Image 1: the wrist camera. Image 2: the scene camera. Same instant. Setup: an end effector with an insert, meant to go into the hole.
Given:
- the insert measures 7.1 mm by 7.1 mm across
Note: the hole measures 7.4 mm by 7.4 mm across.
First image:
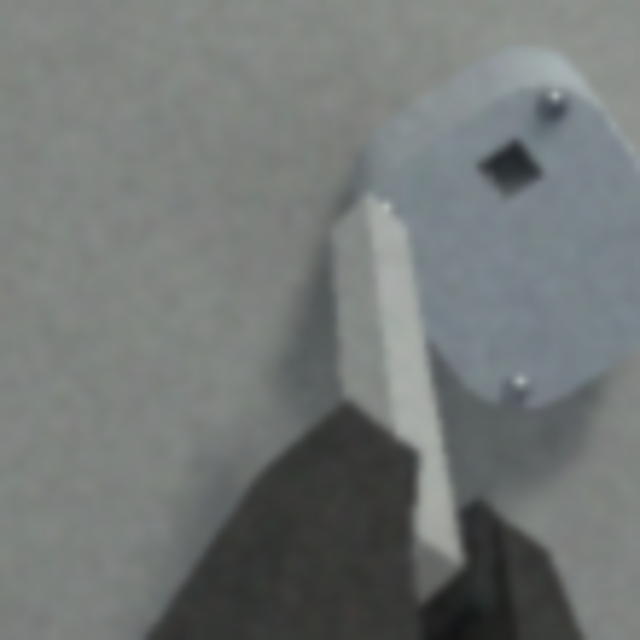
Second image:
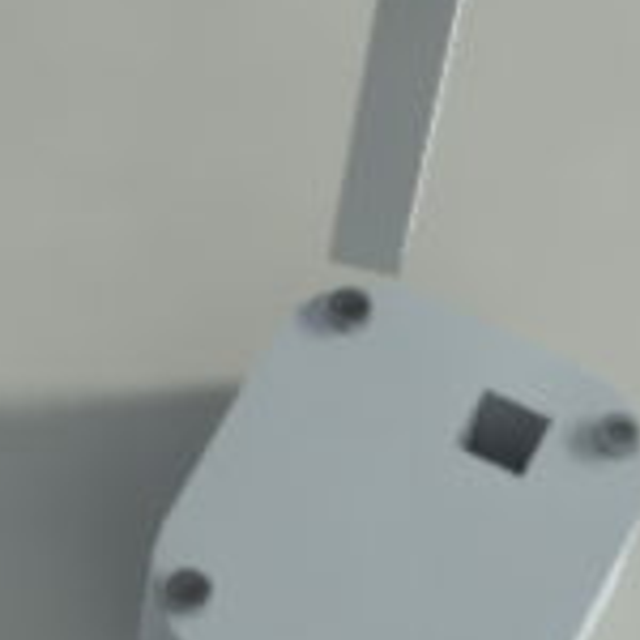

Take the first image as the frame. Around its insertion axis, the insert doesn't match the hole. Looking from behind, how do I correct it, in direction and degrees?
Clockwise by 13°

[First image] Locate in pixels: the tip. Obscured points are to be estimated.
[368, 226]

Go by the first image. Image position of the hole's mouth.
[510, 170]

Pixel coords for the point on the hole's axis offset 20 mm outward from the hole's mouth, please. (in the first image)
[532, 225]

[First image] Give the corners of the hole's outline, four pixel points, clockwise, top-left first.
[475, 165], [518, 136], [545, 175], [503, 203]

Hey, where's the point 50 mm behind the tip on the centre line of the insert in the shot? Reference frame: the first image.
[389, 410]

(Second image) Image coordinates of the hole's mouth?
[503, 432]

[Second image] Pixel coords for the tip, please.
[370, 239]

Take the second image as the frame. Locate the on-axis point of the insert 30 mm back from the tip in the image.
[404, 75]

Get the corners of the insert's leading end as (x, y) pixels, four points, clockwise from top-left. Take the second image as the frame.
[343, 201], [414, 218], [398, 278], [327, 261]

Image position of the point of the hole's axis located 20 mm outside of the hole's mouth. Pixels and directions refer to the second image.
[534, 334]

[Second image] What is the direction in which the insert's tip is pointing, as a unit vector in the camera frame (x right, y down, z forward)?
[0.04, 0.46, 0.89]

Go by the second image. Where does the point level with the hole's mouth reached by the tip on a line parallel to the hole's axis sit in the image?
[360, 284]

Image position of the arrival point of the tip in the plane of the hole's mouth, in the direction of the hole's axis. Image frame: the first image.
[364, 201]
